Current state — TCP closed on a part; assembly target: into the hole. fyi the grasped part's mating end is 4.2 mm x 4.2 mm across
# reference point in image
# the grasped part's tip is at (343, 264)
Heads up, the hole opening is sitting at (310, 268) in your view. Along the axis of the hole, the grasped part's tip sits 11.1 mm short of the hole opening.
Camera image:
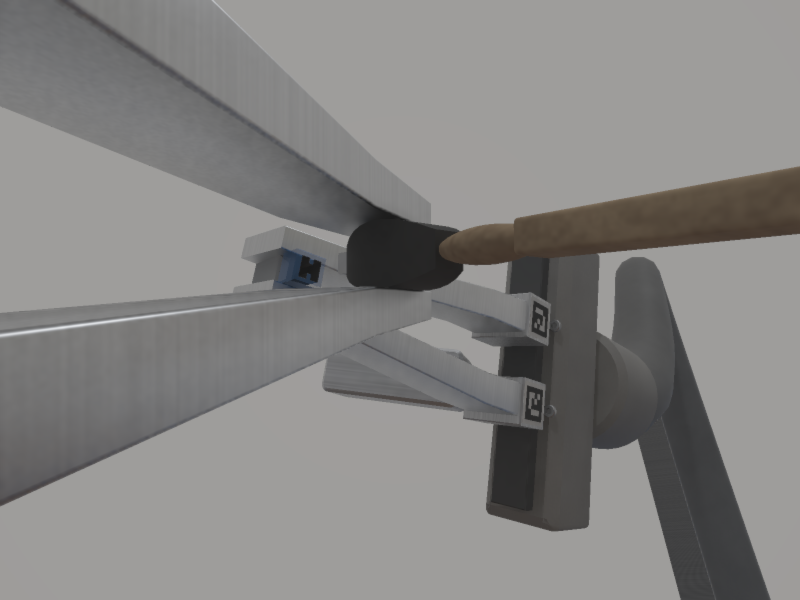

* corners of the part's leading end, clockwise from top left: (337, 257), (349, 258), (349, 271), (337, 271)
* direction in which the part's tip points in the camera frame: [-0.63, 0.02, 0.78]
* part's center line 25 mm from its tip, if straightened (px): (427, 241)
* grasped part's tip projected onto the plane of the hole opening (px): (315, 272)
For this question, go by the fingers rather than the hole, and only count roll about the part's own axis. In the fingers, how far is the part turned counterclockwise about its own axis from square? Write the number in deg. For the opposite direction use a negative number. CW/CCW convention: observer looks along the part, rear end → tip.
0
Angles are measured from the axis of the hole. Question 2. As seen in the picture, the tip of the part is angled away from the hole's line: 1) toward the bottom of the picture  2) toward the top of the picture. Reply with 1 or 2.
2
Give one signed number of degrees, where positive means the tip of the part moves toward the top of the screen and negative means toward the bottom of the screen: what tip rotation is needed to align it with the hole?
-4
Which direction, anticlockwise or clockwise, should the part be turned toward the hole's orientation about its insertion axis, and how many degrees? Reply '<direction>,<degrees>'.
clockwise,15
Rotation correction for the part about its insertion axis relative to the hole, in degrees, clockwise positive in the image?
+15
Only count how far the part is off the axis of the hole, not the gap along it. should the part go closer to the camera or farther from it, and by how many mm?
closer to the camera, 1 mm
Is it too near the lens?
No
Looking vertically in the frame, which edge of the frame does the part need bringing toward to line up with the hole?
The top edge
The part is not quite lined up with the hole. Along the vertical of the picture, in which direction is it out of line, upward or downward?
Downward
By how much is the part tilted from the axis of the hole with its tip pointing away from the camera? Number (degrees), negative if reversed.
3
